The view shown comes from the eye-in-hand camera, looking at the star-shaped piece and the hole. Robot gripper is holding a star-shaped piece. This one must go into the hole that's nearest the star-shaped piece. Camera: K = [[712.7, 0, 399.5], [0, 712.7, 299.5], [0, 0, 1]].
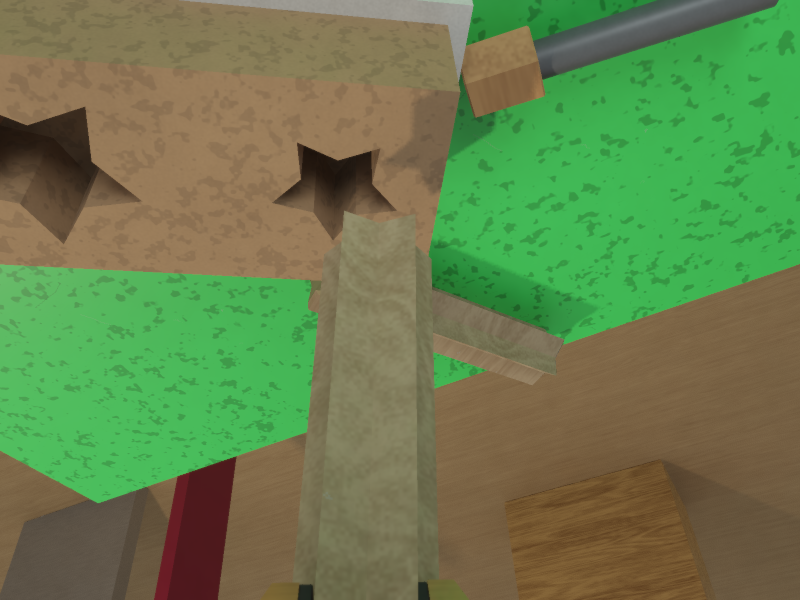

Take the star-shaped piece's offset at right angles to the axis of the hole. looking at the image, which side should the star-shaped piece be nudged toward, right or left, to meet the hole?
left
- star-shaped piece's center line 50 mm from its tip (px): (371, 441)
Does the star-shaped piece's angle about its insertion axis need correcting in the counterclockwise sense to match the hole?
No.
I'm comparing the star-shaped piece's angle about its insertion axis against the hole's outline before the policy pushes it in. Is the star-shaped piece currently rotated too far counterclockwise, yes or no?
Yes.
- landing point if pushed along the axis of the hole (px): (376, 192)
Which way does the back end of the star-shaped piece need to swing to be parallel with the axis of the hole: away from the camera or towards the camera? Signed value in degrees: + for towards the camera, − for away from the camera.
+6
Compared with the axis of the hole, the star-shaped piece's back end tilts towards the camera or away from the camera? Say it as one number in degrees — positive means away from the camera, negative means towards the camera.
+6
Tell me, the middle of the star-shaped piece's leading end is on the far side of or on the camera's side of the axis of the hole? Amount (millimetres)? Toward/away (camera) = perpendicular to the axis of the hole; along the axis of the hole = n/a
0 mm
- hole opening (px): (336, 190)
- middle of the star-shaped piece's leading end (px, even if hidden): (378, 240)
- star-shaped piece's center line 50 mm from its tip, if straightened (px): (384, 428)
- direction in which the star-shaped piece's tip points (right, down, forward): [0.01, -0.79, 0.61]
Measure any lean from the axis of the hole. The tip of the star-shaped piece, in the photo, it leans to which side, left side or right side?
right
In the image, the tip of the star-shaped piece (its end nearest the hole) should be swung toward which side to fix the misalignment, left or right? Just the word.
left
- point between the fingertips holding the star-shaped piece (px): (363, 595)
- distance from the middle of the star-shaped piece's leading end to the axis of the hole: 10 mm
